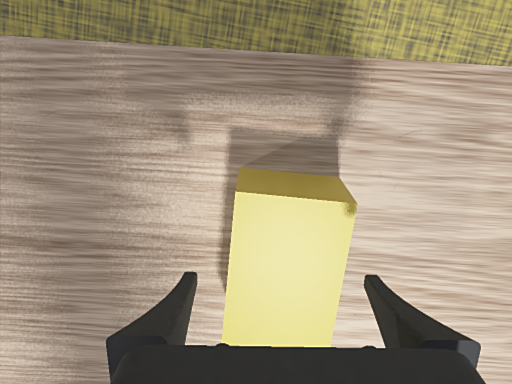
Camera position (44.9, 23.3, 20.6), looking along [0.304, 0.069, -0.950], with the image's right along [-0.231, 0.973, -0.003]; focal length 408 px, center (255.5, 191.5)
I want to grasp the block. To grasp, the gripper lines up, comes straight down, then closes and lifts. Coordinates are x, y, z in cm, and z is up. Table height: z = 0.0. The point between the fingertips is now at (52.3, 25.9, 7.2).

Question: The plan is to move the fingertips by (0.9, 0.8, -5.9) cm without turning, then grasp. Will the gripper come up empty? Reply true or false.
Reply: false

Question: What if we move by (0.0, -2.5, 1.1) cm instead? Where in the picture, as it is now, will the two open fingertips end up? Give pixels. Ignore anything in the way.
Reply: (121, 279) and (303, 282)

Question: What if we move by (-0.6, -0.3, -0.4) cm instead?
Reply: (194, 258) and (359, 261)

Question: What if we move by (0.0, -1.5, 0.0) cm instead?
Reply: (156, 269) and (324, 272)

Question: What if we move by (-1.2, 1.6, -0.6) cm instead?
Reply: (245, 252) and (408, 254)
